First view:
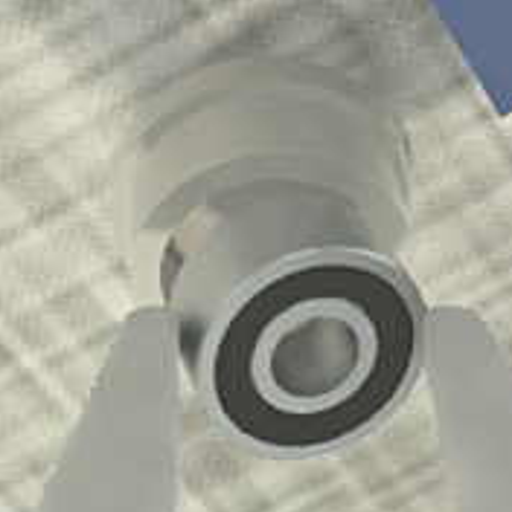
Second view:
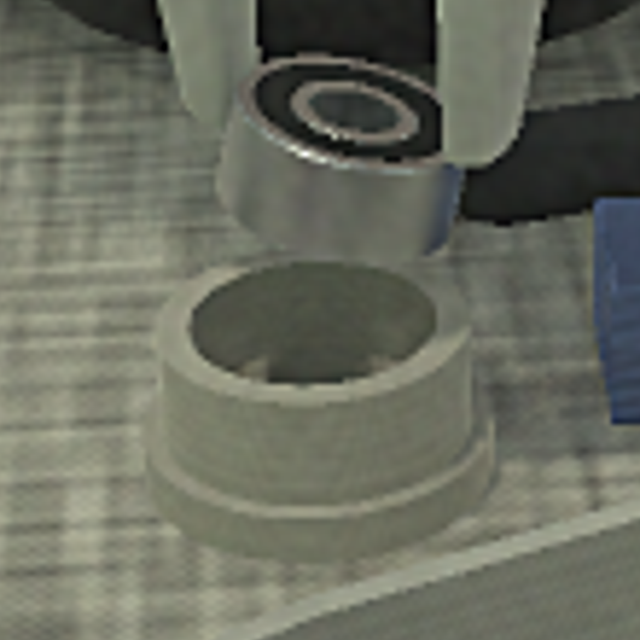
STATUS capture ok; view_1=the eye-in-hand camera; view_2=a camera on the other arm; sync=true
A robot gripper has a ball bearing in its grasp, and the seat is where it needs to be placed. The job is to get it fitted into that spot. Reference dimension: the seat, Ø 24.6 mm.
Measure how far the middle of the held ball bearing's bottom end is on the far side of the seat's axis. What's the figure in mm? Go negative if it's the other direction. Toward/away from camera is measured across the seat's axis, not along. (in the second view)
5
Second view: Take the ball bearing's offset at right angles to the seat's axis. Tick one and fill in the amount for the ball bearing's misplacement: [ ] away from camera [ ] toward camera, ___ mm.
Away from camera, 5 mm
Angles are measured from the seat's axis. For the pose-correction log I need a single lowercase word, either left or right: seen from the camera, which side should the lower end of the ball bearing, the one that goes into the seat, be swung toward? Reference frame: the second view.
right
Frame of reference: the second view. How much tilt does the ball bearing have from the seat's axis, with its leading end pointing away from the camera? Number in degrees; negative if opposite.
1.3
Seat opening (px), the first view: [272, 272]
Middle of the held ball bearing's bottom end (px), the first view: [282, 297]
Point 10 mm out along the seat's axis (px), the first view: [281, 334]
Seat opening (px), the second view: [312, 320]
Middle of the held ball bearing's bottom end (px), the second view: [334, 202]
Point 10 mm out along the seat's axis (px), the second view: [308, 230]
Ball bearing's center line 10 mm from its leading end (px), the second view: [354, 113]
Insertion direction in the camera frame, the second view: [0.03, 0.93, 0.38]
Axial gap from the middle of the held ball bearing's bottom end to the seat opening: 11 mm
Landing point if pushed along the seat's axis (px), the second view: [338, 297]
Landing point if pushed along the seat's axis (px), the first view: [273, 233]
